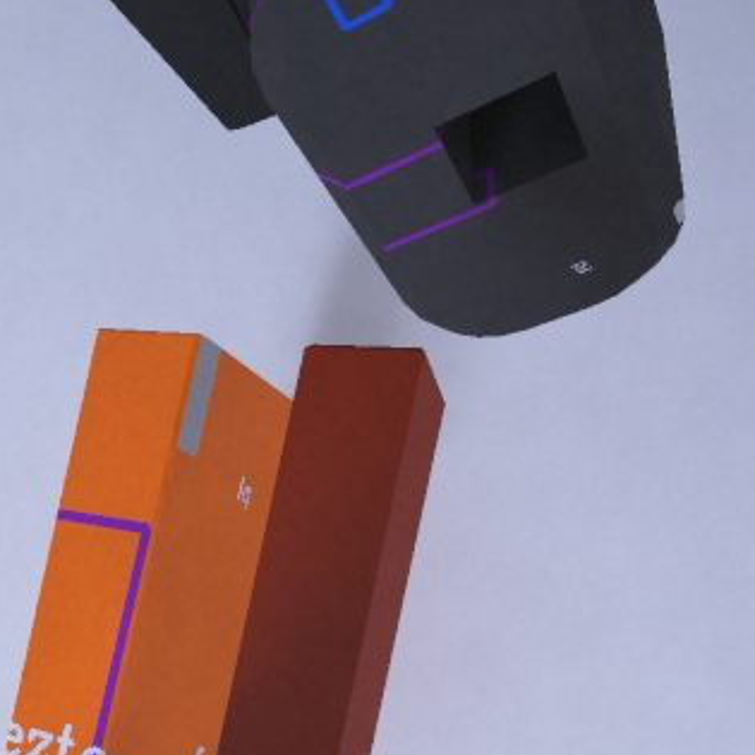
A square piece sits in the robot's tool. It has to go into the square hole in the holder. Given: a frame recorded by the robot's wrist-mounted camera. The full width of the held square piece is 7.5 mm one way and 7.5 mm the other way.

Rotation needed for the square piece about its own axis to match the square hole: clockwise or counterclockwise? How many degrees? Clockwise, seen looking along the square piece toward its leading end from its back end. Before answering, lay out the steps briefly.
Across its leading end, its midline runs from (321, 368) to (436, 373)
Matched to the square hole, that would run from (325, 373) to (433, 367)
So it's rolled about 12° clockwise
=> Counterclockwise, 12°

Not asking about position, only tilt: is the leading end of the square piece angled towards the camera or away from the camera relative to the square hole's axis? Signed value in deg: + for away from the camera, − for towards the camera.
-11

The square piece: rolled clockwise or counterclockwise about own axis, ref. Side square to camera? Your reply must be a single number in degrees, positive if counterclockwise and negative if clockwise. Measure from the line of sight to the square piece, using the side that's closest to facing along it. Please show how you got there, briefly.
Across its leading end, its midline runs from (321, 368) to (436, 373)
Square to the camera, that would run from (319, 360) to (437, 380)
So it's rolled about 18° counterclockwise
=> 18

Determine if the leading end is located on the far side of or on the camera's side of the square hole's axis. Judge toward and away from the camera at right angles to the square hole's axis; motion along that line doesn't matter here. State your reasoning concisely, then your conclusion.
Leading end at (378, 370), square hole at (512, 142)
Gap along the axis ≈ 19.0 mm
Pushed straight in, it lands at (368, 129)
Its miss has a component of 42.0 px towards the camera
Scale that way ≈ 11.58 px/mm
Offset = 42.0 / 11.58 = 3.6 mm
=> Camera's side

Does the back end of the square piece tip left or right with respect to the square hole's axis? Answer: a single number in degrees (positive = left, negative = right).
15

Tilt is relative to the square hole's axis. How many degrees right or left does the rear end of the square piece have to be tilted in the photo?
15° right.

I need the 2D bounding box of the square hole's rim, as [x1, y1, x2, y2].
[433, 71, 588, 205]

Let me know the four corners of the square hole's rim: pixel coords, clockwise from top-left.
(433, 128), (555, 71), (588, 157), (474, 205)

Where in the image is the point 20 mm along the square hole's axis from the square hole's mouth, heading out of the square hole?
(532, 395)

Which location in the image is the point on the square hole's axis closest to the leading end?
(531, 382)

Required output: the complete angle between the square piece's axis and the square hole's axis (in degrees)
18°
